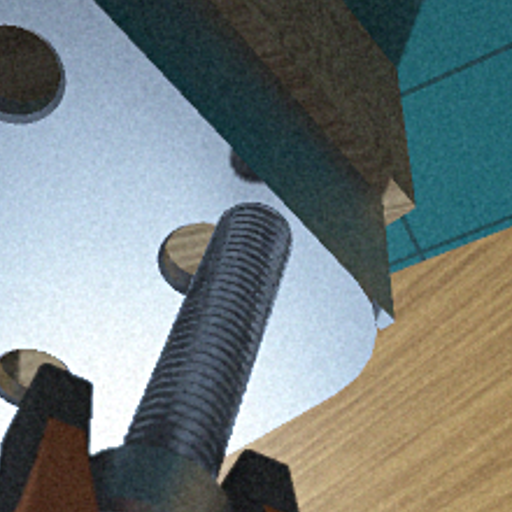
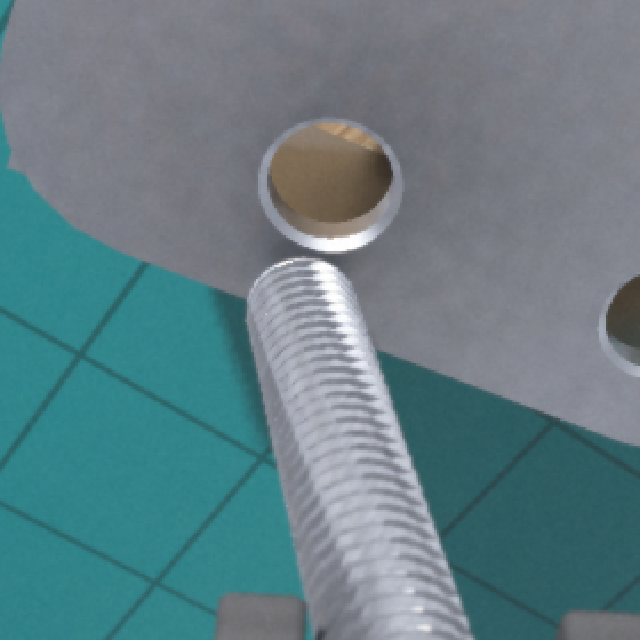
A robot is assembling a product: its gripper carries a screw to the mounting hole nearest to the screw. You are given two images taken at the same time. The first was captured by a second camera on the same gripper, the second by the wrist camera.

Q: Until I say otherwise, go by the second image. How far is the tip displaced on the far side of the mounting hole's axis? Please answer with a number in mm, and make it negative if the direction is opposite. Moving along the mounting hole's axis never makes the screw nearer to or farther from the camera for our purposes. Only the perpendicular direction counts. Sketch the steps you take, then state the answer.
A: The second image: tip at [300, 303], mounting hole at [330, 186]
The first image: tip at [254, 236], mounting hole at [205, 262]
Let g be the gap along the axis, d the offset away from the second image's camera, and s the offset to the right in the second image
s ≈ -2.2 mm
In the second image it looks 12.5 mm out along the axis: 0.43 g + 0.9 d + 0.02 s = 12.5
In the first image it looks -4.6 mm out along the axis: 0.59 g - 0.73 d - 0.35 s = -4.6
Solving: g = 5.1 mm, d = 11.5 mm
Answer: +11.5
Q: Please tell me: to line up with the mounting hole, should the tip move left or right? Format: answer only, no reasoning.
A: right
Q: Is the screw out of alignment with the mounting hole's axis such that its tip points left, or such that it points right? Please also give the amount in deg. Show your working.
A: Tip at [300, 303]
30 mm back along its center line: [347, 475]
If it were straight, that would be at [284, 475]
The difference has a component of 63.0 px right
At about 11.34 px/mm, that's 63.0 / 11.34 = 5.6 mm
Its tail end leans asin(5.6 / 30) = 11° that way, so its tip points left
Answer: left, 11°
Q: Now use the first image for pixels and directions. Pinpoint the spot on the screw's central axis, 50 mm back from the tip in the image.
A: [173, 449]
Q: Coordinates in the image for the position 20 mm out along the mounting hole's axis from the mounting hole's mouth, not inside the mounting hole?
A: [197, 344]
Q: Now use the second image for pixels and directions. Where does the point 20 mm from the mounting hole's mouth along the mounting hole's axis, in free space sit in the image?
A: [324, 279]
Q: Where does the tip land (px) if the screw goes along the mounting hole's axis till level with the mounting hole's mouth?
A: [302, 280]
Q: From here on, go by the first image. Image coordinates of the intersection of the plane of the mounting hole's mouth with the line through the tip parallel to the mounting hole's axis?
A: [255, 216]
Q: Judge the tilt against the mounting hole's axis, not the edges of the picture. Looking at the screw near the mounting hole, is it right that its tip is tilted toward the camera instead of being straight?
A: No
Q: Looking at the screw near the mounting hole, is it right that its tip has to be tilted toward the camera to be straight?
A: Yes
